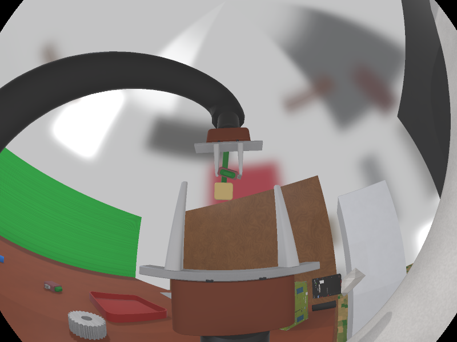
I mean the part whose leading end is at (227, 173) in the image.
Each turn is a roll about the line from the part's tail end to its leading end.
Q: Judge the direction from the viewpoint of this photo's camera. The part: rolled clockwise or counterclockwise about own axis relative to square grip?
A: clockwise
